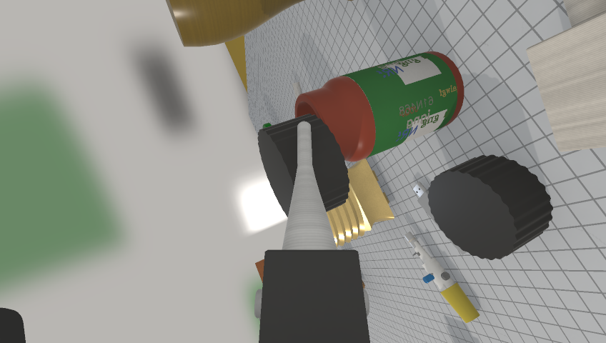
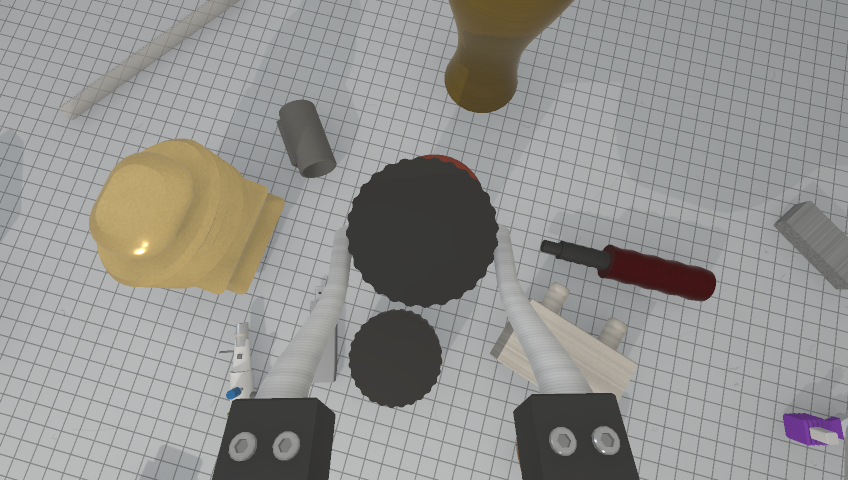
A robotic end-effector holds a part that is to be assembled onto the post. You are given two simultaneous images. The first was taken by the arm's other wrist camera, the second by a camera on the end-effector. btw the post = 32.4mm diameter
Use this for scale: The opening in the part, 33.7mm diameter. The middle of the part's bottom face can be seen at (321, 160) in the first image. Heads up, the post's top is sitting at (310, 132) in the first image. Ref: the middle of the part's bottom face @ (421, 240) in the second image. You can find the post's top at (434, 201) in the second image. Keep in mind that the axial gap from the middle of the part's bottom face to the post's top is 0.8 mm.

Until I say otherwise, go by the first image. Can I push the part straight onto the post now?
No. Move the part 12.6 mm up in the image and 3.6 mm away from the camera. Then guide it straight on.
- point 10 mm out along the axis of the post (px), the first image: (288, 139)
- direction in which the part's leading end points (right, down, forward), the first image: [0.88, -0.35, 0.31]
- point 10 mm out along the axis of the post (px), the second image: (435, 193)
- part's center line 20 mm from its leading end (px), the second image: (422, 230)
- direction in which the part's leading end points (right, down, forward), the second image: [-0.02, 0.13, 0.99]
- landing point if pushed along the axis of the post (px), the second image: (421, 240)
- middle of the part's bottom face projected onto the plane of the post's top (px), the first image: (323, 160)
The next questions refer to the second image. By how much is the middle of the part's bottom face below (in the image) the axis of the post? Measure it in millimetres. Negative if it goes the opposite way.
+12.5
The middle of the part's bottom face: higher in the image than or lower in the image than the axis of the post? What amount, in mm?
lower, 12.5 mm
